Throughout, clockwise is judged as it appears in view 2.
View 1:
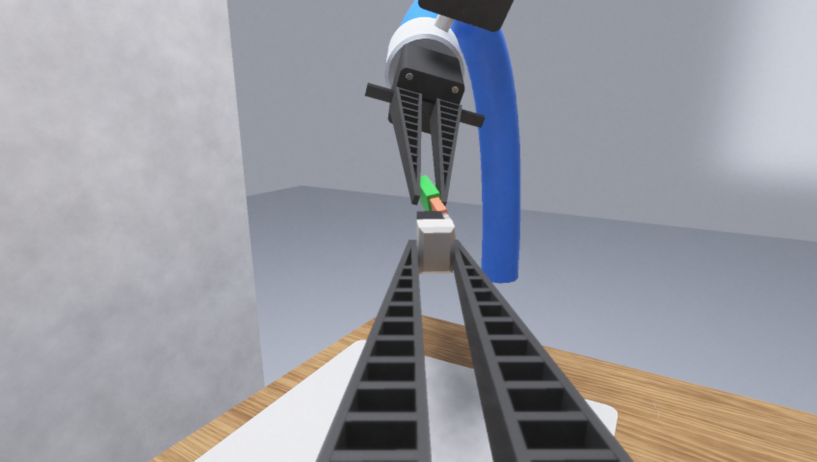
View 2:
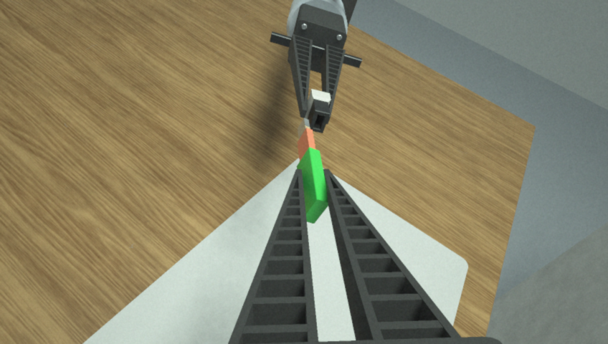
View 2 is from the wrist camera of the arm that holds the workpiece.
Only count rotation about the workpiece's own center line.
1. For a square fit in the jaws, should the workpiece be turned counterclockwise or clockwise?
counterclockwise
